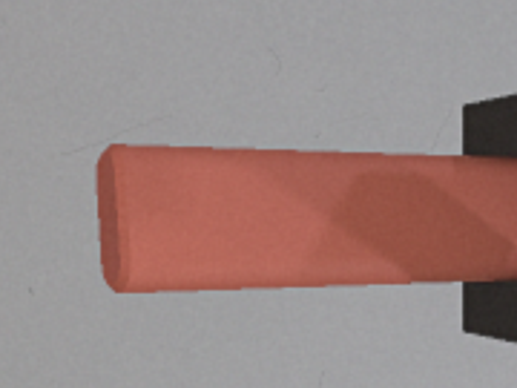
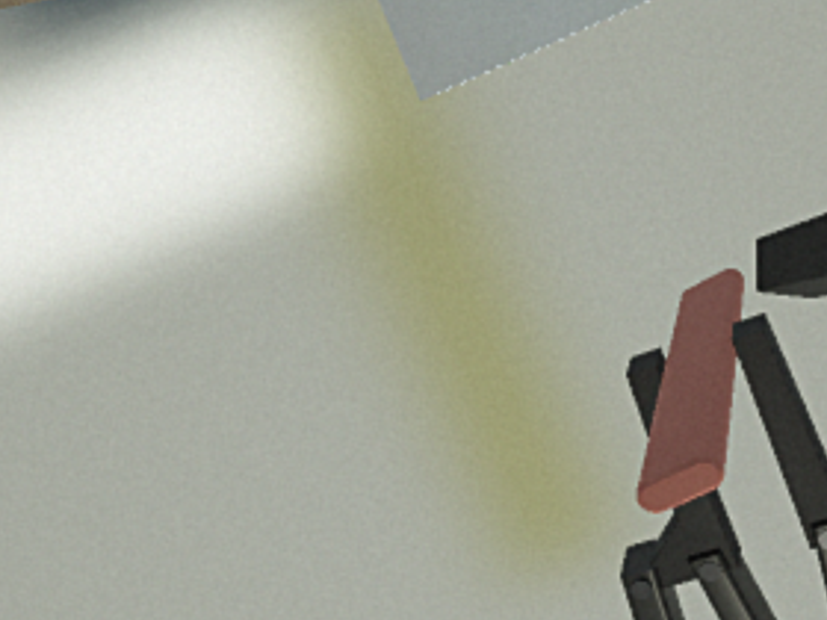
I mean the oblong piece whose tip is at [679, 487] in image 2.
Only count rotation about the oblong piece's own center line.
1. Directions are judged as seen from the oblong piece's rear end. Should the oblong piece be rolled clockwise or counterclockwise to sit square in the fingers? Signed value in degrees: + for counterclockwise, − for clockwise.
9
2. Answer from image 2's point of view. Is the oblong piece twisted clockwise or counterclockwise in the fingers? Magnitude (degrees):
9 degrees counterclockwise
